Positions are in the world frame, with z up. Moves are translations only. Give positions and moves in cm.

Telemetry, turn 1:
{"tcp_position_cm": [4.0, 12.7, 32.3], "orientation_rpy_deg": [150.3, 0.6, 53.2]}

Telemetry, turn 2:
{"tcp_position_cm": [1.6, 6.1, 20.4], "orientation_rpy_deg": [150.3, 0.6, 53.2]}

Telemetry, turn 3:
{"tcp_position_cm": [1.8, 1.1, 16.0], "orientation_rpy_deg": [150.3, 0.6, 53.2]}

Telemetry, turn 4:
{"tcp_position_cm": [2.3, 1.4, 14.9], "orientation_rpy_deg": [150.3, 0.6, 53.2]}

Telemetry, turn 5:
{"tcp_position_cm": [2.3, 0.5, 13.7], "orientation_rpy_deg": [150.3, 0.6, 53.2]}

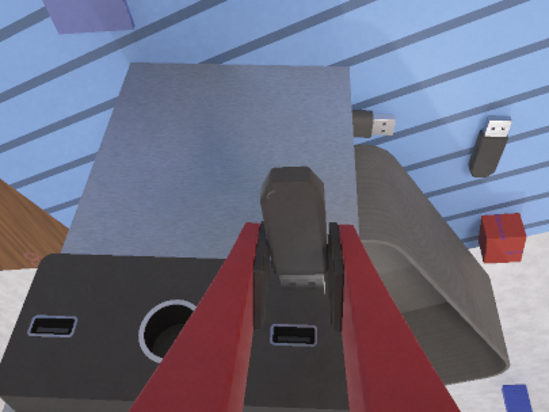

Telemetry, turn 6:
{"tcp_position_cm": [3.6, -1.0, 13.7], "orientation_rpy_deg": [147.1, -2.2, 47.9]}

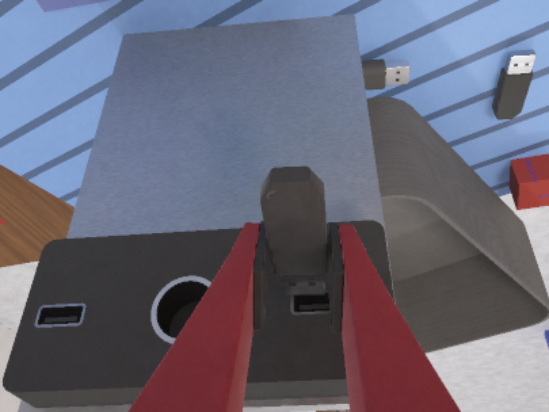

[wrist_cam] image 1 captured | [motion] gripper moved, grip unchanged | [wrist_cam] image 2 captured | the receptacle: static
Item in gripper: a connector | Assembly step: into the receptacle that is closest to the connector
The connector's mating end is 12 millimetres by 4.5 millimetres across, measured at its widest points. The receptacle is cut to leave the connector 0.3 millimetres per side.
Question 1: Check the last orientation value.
[147.1, -2.2, 47.9]
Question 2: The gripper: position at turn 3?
[1.8, 1.1, 16.0]
